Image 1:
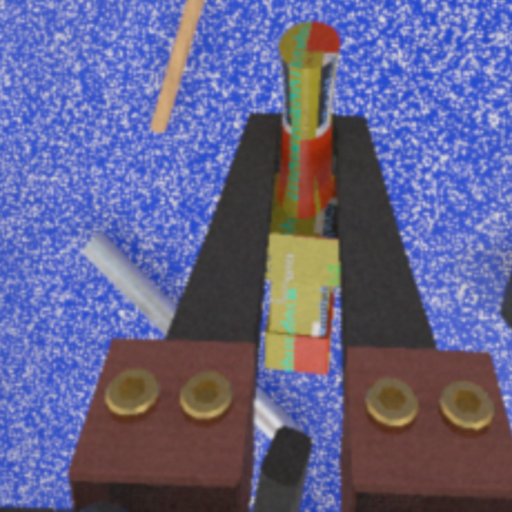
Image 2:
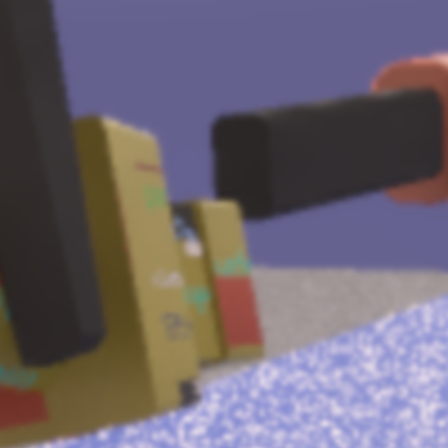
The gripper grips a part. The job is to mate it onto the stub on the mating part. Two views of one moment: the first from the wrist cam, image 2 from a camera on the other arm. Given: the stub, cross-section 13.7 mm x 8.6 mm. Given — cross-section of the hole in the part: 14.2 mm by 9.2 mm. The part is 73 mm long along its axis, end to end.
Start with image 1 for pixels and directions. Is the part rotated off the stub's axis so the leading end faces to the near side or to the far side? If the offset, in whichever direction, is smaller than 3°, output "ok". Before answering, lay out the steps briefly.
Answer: Leading end at (300,336)
50 mm back along its center line: (306,148)
If it were straight, that would be at (340,136)
The difference has a component of 15.0 px to the near side
At about 2.2 px/mm, that's 15.0 / 2.2 = 6.8 mm
Its back end leans asin(6.8 / 50) = 8° that way, so its leading end points to the far side
Final answer: far side

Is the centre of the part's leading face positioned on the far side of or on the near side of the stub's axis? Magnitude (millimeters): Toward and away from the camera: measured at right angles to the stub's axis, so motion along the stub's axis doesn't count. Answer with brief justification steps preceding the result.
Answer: Image 1: leading end at (300,336), stub at (287,454)
Image 2: leading end at (201,291), stub at (241,168)
Let g be the gap along the axis, d the offset away from image 1's camera, and s the offset to the right in image 1
s ≈ -2.1 mm
In image 1 it looks 22.3 mm out along the axis: 0.68 g + 0.74 d + 0.01 s = 22.3
In image 2 it looks 13.4 mm across the axis (down is positive): 1.0 d + 0.01 s = 13.4
Solving: g = 18.2 mm, d = 13.4 mm
Final answer: far side, 13.4 mm

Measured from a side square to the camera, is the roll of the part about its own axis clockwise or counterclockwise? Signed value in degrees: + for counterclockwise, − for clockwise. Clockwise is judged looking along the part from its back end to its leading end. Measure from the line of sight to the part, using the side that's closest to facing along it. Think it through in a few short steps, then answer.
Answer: Across its leading end, its midline runs from (270,333) to (331,339)
Square to the camera, that would run from (270,335) to (331,337)
So it's rolled about 5° clockwise
Final answer: -5

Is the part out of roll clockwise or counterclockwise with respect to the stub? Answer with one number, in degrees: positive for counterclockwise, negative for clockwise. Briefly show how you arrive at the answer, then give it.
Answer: Across its leading end, its midline runs from (270,333) to (331,339)
Matched to the stub, that would run from (272,327) to (330,345)
So it's rolled about 13° counterclockwise
Final answer: 13

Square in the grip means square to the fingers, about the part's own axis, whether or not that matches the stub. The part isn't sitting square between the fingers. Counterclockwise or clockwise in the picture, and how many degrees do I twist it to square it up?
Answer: Counterclockwise, 5°

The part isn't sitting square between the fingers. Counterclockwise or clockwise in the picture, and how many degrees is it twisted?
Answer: Clockwise, 5°

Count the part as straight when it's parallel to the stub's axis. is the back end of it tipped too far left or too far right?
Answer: left
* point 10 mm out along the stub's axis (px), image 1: (294,417)
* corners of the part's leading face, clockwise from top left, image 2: (137,226), (238,200), (267,358), (166,379)
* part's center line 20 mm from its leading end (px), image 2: (121,291)
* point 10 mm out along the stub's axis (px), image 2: (200,176)
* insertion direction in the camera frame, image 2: [0.50, -0.23, 0.83]
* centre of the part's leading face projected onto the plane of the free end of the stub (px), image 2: (276,269)
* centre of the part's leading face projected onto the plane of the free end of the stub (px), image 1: (288,402)
